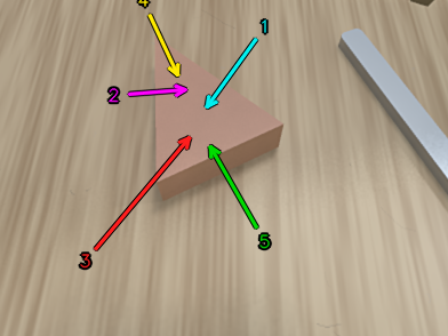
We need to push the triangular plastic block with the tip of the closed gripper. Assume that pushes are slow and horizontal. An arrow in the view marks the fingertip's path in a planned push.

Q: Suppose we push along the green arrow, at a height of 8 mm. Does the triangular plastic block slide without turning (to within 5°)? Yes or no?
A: Yes
